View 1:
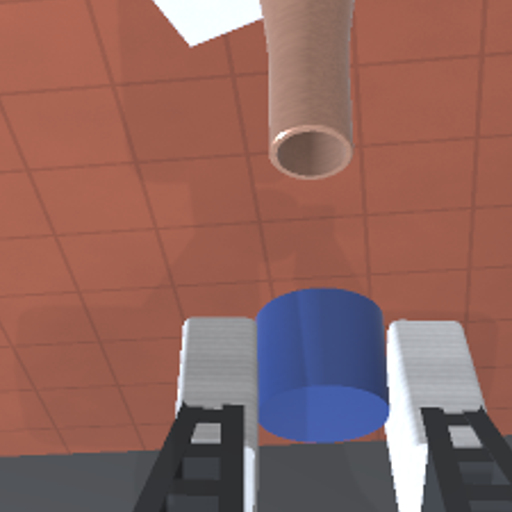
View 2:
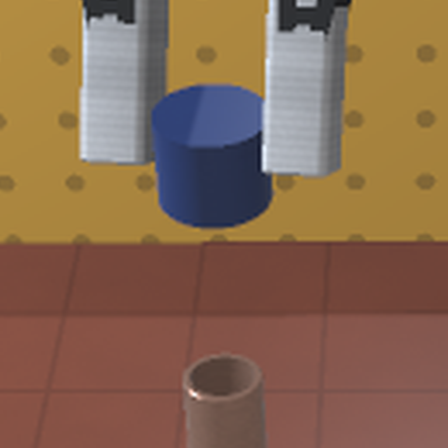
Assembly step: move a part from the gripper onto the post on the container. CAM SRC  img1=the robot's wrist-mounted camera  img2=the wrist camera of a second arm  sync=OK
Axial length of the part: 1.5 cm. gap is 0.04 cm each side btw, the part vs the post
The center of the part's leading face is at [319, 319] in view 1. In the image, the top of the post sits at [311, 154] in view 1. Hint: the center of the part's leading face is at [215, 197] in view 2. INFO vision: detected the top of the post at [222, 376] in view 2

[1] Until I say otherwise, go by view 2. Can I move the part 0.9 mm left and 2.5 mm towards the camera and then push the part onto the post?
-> Not yet. Tilt the part's rear end 3 degrees away from the camera, pivoting on its leading end. Then make that move, and guide it straight on.
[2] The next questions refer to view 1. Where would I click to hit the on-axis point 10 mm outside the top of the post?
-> [312, 205]
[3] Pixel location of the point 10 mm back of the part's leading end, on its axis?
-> [321, 384]
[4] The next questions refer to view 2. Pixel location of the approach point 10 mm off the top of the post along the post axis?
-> [219, 325]
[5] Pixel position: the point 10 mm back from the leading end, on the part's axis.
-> [212, 141]
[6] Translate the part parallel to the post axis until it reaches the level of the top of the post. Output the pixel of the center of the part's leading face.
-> [227, 366]
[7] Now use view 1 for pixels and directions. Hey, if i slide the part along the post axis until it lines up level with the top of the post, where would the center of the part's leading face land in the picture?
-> [314, 142]
